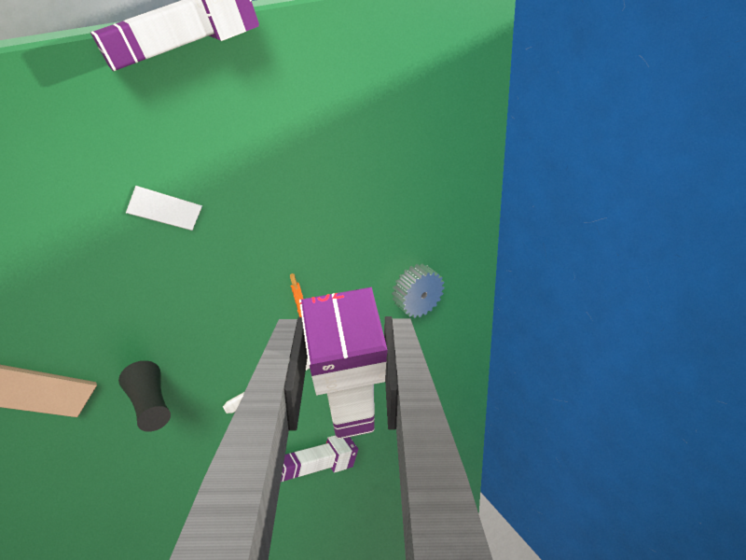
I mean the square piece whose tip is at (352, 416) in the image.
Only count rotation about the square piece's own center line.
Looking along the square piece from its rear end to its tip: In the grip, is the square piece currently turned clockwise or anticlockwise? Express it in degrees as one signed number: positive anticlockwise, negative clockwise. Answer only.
11
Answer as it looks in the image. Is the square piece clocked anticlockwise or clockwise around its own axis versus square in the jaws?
anticlockwise
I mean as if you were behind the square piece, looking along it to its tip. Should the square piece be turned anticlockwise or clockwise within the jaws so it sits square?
clockwise
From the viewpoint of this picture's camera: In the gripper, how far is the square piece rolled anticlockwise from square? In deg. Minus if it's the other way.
11
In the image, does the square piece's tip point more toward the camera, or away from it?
away
